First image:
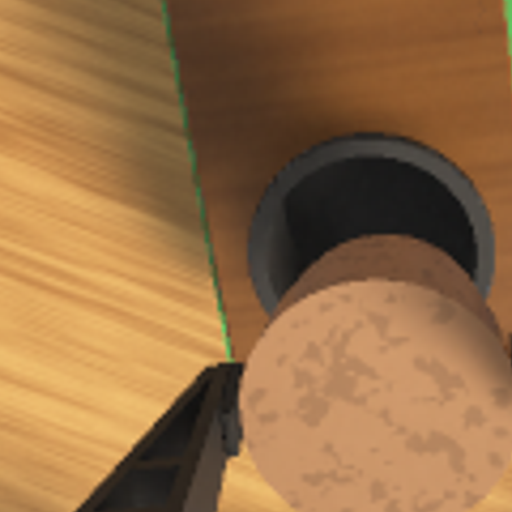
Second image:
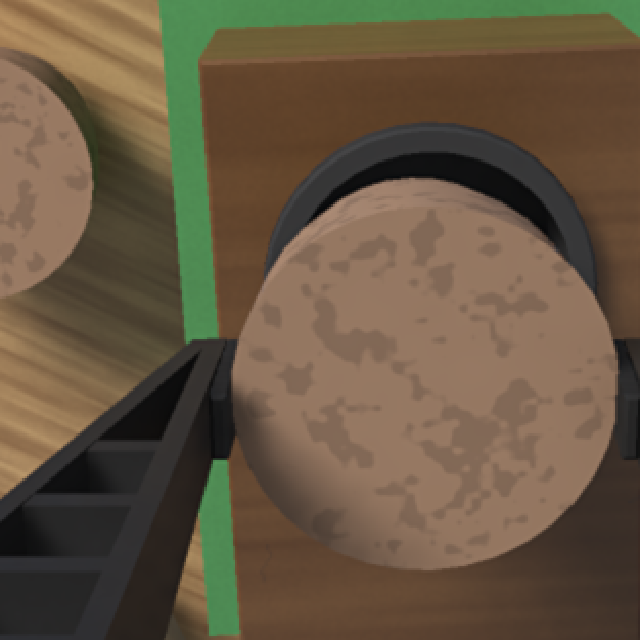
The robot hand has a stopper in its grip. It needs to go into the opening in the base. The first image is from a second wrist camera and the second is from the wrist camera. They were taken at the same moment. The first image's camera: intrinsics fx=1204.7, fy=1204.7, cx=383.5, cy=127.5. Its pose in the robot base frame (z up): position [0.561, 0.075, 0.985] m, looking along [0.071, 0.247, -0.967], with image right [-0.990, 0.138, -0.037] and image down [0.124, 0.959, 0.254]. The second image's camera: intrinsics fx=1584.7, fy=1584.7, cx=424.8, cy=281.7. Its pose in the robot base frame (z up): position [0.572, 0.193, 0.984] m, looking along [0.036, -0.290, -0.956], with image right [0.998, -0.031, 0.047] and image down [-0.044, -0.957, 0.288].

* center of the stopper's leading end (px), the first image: (386, 327)
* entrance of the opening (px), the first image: (371, 257)
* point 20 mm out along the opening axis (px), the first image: (364, 309)
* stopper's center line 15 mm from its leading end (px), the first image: (382, 375)
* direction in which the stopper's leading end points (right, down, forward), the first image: [0.04, -0.25, 0.97]
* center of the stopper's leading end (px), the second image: (414, 308)
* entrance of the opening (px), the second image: (431, 292)
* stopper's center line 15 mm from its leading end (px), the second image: (421, 357)
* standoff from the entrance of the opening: 17.9 mm
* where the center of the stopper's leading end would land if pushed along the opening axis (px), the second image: (408, 260)
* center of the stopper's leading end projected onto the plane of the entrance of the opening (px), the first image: (390, 279)

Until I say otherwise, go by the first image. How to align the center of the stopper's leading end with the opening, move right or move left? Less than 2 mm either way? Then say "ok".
left

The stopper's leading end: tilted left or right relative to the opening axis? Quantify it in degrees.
0°

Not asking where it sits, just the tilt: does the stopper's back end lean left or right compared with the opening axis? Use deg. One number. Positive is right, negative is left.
0

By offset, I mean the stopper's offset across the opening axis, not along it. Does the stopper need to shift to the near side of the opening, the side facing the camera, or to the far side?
near

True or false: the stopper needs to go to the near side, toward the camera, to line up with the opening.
True

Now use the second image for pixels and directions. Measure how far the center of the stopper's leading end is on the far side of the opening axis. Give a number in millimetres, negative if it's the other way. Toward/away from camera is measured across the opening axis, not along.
-4.1
